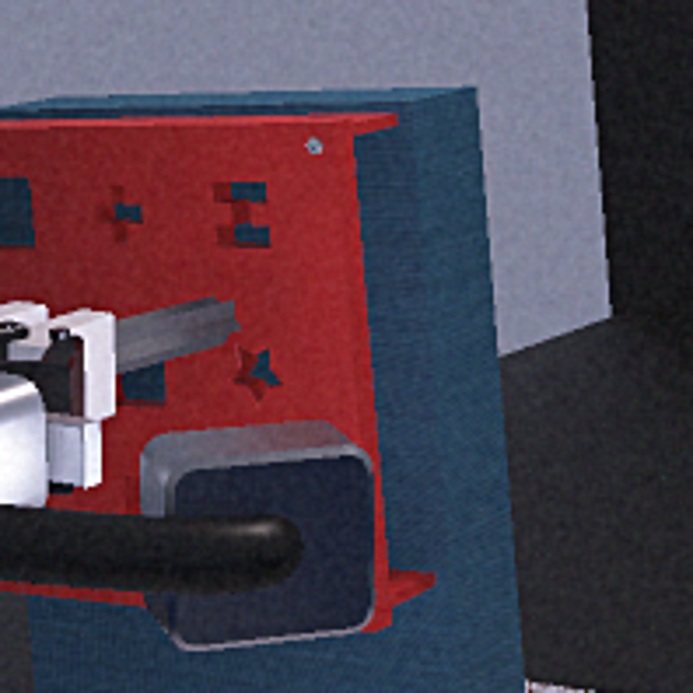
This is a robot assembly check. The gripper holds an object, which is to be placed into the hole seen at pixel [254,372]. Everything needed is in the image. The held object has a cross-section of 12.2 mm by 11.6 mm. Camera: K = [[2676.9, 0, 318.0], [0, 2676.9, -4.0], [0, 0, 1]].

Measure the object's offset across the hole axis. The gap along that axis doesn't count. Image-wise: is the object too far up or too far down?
Too far up
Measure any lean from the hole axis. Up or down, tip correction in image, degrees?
Up 2°
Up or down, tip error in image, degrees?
Down 2°
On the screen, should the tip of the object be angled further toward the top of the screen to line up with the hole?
Yes
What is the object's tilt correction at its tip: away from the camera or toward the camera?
The tip needs 6° away from the camera.
